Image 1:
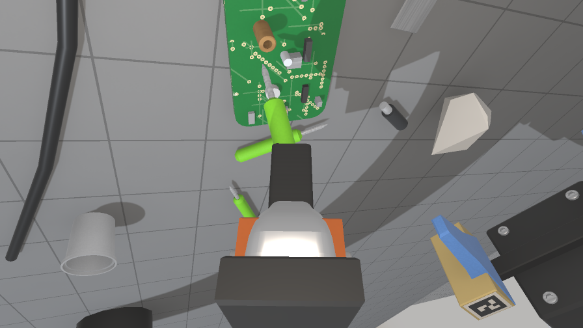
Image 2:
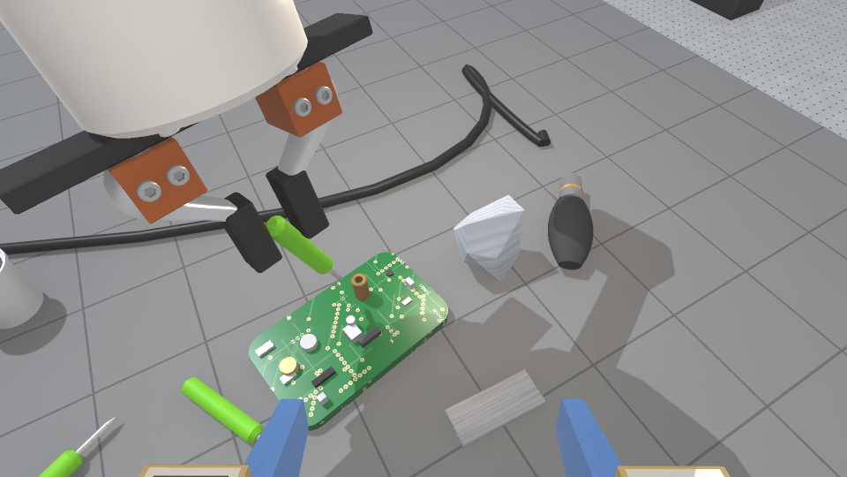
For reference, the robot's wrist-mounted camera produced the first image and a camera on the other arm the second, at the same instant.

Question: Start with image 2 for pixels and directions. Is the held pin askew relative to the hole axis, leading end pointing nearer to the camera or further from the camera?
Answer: Further
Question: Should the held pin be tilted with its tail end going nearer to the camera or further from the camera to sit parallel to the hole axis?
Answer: Further
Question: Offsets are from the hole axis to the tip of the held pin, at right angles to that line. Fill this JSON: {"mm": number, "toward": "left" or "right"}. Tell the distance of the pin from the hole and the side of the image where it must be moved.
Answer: {"mm": 6.9, "toward": "right"}
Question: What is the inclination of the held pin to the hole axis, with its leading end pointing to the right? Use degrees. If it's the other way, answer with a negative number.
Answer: +17
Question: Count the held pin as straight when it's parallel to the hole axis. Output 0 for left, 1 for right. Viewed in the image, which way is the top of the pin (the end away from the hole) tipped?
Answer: 0
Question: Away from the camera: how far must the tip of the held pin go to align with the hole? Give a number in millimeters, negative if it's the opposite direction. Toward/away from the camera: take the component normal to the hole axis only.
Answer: 0.0
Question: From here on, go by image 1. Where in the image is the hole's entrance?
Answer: (267, 44)
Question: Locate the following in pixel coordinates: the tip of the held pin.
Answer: (262, 63)
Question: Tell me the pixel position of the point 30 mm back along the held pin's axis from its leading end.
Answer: (280, 131)
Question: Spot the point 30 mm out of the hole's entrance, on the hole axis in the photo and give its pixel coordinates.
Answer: (287, 93)
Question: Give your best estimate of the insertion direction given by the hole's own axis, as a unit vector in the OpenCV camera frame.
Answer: [-0.26, -0.76, 0.59]
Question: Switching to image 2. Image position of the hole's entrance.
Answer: (358, 279)
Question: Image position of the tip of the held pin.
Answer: (342, 280)
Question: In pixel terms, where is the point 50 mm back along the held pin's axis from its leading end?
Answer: (284, 233)
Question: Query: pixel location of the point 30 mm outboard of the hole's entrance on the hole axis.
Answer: (348, 237)
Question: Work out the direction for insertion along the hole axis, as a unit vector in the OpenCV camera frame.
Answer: [0.03, 0.62, 0.78]
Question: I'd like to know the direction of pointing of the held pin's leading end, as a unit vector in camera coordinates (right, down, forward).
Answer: [0.26, 0.40, 0.88]
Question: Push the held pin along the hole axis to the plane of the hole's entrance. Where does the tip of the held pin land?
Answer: (343, 283)
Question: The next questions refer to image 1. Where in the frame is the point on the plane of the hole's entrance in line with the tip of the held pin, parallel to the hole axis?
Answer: (261, 59)
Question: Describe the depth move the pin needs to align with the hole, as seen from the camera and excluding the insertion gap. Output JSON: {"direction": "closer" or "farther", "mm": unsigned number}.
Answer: {"direction": "closer", "mm": 5.2}
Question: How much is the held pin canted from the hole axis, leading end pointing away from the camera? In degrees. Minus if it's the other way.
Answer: -18
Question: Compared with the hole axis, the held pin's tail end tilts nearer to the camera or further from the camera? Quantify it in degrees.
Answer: Further, 18°
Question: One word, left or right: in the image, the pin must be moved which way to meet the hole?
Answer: right
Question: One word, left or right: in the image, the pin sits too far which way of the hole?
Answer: left
